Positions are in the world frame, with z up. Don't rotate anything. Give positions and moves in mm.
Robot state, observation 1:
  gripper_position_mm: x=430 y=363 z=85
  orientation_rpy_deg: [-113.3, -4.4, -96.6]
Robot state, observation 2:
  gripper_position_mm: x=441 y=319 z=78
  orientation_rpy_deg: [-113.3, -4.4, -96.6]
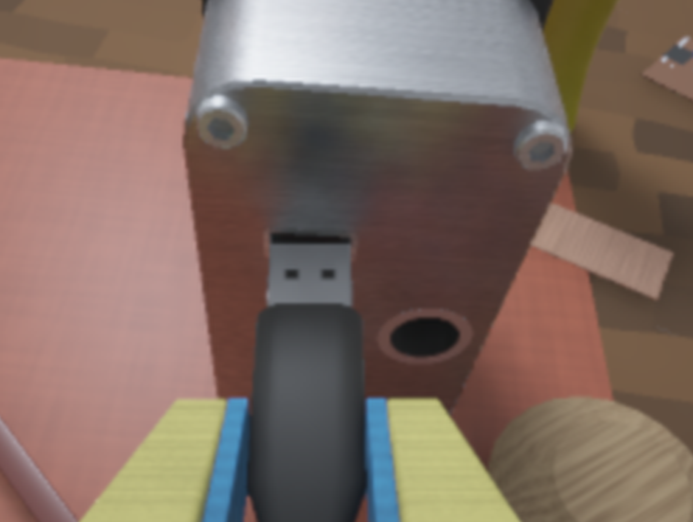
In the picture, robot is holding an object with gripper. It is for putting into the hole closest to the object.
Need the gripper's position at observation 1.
x=430 y=363 z=85
